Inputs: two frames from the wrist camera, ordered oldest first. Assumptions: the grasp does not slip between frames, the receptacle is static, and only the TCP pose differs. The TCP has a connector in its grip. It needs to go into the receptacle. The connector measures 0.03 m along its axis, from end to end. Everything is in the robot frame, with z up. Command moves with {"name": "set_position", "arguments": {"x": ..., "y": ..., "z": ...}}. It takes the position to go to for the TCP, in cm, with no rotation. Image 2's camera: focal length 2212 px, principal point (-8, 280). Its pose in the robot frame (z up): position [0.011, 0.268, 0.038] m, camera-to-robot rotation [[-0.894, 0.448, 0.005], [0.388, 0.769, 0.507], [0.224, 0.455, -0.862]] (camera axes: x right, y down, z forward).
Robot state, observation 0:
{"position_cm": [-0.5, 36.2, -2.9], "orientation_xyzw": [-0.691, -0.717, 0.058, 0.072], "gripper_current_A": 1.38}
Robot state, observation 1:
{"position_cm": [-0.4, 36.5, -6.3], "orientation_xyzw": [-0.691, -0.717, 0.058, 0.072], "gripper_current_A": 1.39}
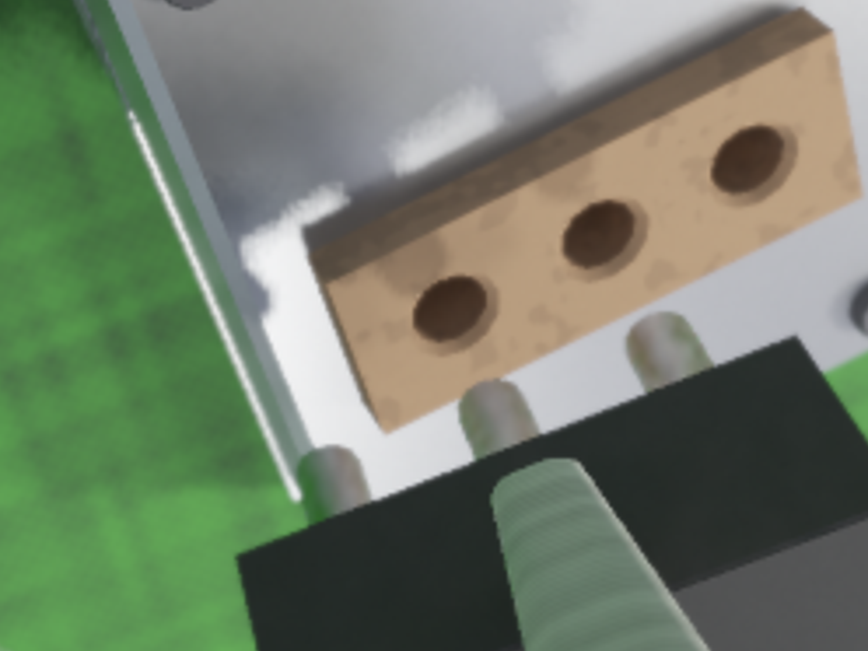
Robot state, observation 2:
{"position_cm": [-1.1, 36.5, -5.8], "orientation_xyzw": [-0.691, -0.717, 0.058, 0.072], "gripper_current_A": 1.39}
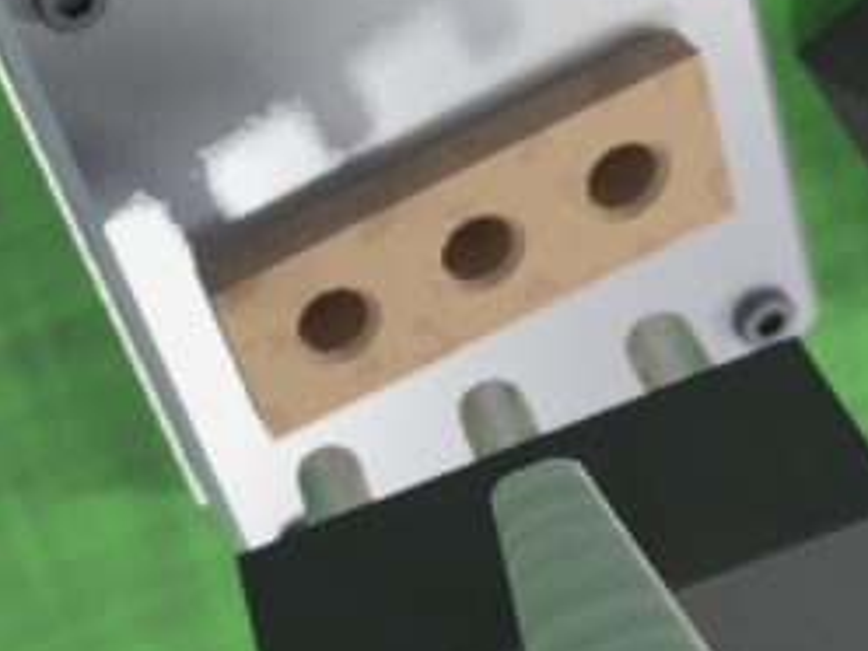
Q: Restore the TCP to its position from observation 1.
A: {"name": "set_position", "arguments": {"x": -0.4, "y": 36.5, "z": -6.3}}

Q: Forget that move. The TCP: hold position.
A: {"name": "set_position", "arguments": {"x": -1.1, "y": 36.5, "z": -5.8}}

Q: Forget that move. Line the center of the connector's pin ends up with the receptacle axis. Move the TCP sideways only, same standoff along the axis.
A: {"name": "set_position", "arguments": {"x": -1.8, "y": 36.5, "z": -5.8}}
